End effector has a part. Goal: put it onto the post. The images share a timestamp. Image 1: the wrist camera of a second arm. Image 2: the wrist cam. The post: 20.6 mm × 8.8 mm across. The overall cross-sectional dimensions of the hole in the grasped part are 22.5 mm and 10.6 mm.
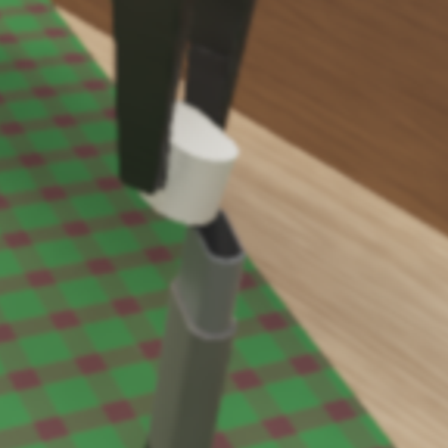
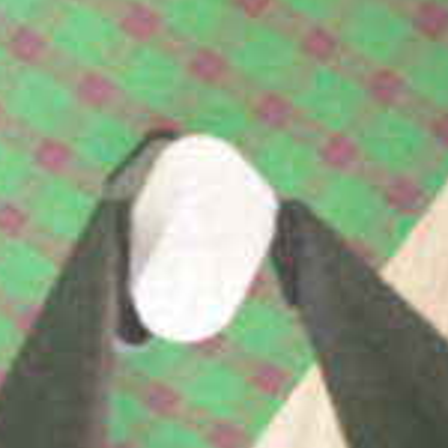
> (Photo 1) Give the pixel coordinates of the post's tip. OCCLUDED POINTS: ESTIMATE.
(216, 233)

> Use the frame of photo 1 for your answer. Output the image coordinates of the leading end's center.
(166, 190)

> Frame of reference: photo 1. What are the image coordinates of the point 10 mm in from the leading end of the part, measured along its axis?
(179, 151)

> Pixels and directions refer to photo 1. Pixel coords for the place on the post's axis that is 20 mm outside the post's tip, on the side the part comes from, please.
(230, 156)

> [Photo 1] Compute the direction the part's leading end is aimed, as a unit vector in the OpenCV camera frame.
[-0.29, 0.79, 0.54]

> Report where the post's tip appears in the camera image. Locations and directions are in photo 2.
(155, 302)

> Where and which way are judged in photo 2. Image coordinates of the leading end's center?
(181, 215)

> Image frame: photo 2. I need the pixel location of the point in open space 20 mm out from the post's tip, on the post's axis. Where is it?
(160, 357)

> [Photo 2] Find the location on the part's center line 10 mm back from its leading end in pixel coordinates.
(197, 240)

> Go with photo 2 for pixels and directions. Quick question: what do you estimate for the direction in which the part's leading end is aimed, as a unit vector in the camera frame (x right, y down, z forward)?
[-0.21, -0.26, 0.94]

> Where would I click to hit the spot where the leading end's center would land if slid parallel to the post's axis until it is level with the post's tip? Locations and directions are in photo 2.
(180, 211)

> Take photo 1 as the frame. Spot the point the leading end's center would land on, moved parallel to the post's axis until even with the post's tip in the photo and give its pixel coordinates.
(165, 196)

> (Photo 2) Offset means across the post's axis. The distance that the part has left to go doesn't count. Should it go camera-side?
No.

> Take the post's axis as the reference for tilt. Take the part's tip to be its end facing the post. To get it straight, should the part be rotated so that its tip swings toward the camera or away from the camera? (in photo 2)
Away from the camera

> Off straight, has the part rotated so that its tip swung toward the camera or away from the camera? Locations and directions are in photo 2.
Toward the camera

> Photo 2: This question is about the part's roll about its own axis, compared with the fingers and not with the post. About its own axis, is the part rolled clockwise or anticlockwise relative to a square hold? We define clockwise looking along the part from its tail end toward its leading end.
clockwise

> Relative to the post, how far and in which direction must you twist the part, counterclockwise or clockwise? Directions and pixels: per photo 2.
Twist it 18° clockwise.

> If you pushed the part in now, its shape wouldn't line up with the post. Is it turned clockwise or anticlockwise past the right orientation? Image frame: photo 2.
It's turned anticlockwise past it.

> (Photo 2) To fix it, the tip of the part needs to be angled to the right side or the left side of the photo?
It needs to be angled to the right side.

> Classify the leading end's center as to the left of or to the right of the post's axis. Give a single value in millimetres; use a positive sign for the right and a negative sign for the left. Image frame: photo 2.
5.8

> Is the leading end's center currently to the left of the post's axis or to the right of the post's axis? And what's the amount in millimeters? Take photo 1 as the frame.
12.4 mm left

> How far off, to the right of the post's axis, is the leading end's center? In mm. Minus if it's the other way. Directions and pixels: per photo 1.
-12.4
